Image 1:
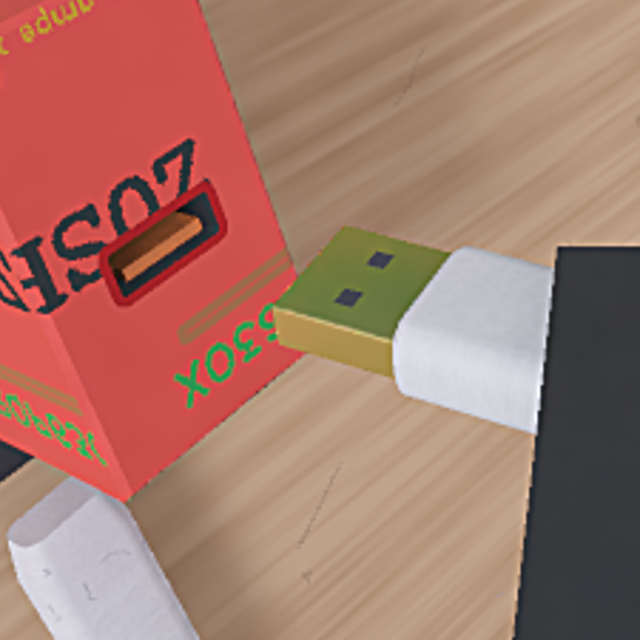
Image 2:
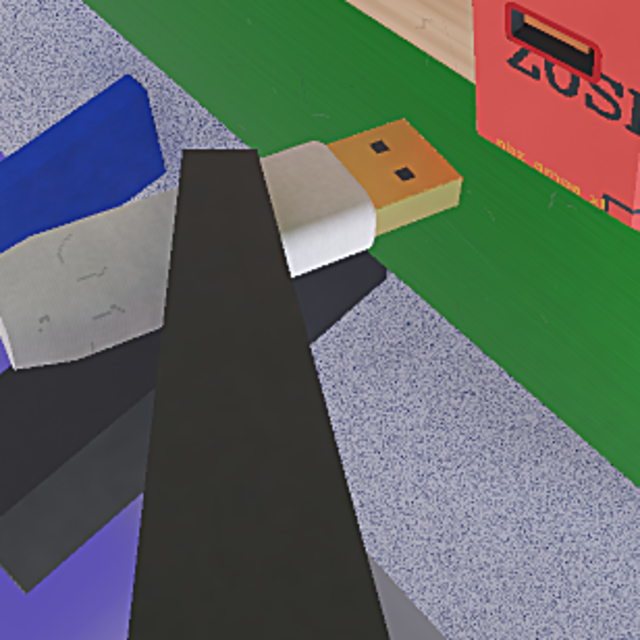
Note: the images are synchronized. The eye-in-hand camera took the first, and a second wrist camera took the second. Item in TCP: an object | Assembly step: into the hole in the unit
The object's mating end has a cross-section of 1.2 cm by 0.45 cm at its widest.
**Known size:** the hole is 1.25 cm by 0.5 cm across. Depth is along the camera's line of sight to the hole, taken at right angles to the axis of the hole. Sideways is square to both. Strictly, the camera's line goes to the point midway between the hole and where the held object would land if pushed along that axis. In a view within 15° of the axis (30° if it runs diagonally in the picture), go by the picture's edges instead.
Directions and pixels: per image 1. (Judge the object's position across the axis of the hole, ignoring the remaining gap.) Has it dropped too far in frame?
No
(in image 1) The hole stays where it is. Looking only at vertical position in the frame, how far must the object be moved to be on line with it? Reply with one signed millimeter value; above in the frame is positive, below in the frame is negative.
-1 mm
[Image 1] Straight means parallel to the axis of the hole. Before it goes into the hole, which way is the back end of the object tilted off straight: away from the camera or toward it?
The back end is tilted 18° away from the camera.
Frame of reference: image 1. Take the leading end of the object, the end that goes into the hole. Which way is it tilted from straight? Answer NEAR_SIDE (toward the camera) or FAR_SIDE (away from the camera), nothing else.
NEAR_SIDE
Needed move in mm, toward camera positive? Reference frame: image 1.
-2 mm
